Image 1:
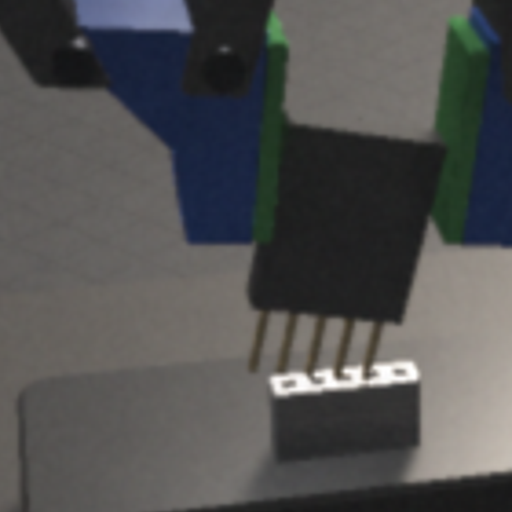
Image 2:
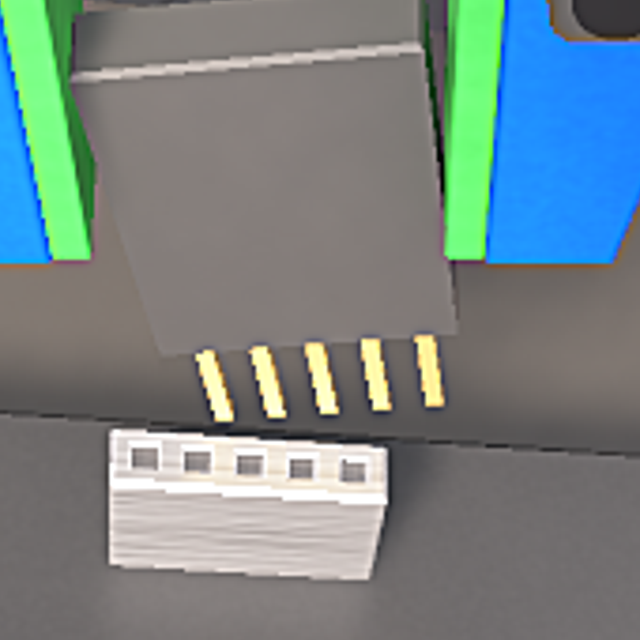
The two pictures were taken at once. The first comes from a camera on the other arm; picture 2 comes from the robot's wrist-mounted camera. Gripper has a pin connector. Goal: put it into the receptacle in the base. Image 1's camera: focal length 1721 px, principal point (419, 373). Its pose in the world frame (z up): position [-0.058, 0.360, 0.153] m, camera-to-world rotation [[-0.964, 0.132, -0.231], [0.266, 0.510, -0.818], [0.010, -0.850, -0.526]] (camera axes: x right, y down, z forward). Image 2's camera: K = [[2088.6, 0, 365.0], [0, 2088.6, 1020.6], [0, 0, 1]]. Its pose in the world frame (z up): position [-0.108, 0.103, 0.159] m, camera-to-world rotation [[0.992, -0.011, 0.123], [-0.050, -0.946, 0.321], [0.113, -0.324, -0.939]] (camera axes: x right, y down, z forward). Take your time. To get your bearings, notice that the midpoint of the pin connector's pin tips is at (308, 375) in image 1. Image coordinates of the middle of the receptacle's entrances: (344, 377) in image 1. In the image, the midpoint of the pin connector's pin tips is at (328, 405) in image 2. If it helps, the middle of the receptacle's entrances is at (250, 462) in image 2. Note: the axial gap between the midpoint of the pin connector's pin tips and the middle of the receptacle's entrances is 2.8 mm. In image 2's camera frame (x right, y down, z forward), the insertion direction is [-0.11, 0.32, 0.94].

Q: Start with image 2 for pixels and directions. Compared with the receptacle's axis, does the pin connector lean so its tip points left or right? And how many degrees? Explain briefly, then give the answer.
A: Tip at (328, 405)
30 mm back along its center line: (253, 66)
If it were straight, that would be at (383, 63)
The difference has a component of 128.9 px left
At about 19.05 px/mm, that's 128.9 / 19.05 = 6.8 mm
Its top leans asin(6.8 / 30) = 13° that way, so its tip points right
Answer: right, 13 degrees

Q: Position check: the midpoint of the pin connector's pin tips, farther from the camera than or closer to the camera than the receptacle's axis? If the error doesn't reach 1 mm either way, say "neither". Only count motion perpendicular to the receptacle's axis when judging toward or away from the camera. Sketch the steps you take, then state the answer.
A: Image 2: tip at (328, 405), receptacle at (250, 462)
Image 1: tip at (308, 375), receptacle at (344, 377)
Let g be the gap along the axis, d the offset away from image 2's camera, and s the offset to the right in image 2
s ≈ 4.7 mm
In image 2 it looks 4.3 mm out along the axis: 0.56 g + 0.83 d - 0.02 s = 4.3
In image 1 it looks 0.4 mm out along the axis: 0.85 g - 0.53 d - 0.04 s = 0.4
Solving: g = 2.8 mm, d = 3.4 mm
Answer: farther

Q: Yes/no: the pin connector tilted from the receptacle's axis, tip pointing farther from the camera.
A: yes

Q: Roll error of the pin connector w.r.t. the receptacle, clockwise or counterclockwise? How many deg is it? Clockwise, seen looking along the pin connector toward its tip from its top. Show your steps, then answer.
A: Across its tip, its midline runs from (216, 413) to (442, 397)
Matched to the receptacle, that would run from (216, 413) to (442, 397)
So it's rolled about 0°
Answer: 0 degrees

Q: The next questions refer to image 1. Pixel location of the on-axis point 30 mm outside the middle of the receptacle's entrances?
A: (341, 156)

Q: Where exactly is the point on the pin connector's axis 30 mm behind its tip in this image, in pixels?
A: (361, 148)

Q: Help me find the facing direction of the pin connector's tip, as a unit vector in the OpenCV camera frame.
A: [-0.23, 0.86, 0.46]

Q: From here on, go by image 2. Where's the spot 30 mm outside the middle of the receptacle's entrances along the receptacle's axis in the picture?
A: (284, 138)

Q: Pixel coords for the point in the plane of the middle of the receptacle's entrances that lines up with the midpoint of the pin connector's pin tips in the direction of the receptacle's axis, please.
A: (324, 430)

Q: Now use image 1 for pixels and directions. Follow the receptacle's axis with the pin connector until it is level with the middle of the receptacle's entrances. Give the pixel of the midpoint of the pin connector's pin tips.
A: (309, 394)

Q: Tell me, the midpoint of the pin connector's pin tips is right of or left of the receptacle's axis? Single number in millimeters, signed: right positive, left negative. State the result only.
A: -4.4

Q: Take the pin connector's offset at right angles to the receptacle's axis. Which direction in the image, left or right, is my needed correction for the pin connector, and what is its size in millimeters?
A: Right, 4.4 mm

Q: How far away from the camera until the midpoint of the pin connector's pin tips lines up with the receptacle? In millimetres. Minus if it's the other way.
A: 3.7

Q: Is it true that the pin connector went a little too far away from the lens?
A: No
